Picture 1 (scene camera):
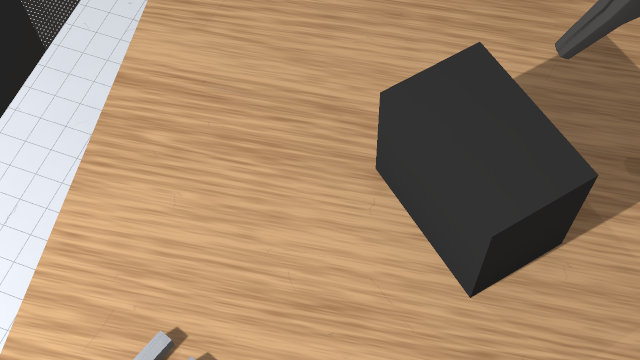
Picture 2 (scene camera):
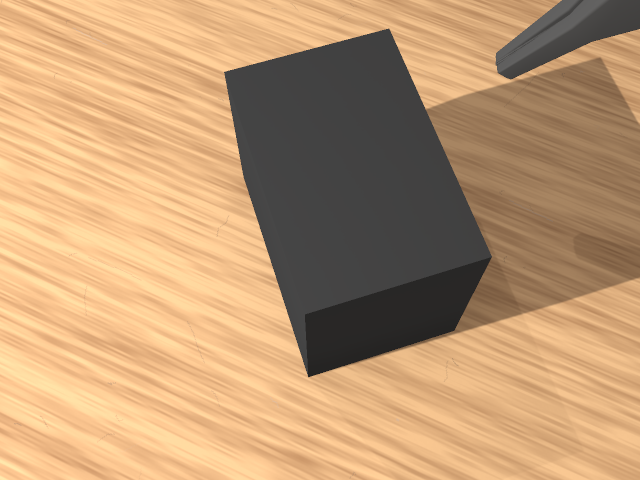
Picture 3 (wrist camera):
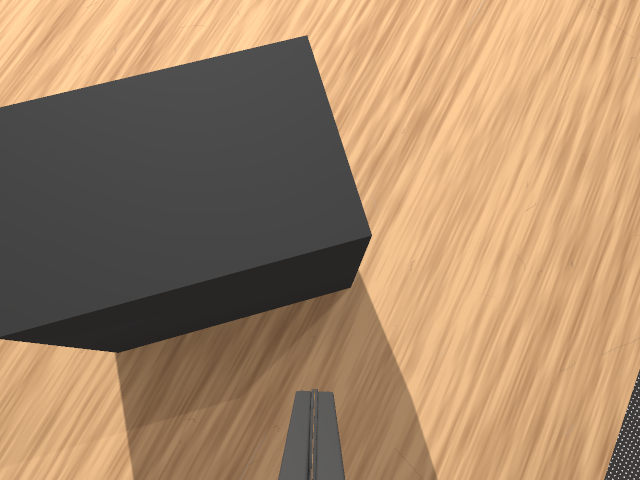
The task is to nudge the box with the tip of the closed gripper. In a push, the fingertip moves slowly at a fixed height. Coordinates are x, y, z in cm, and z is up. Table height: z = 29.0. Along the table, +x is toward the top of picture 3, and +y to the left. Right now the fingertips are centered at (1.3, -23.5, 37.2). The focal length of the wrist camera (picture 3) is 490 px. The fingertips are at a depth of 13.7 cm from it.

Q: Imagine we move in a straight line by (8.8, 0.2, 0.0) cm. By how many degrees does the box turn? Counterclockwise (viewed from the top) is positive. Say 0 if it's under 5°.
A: 34
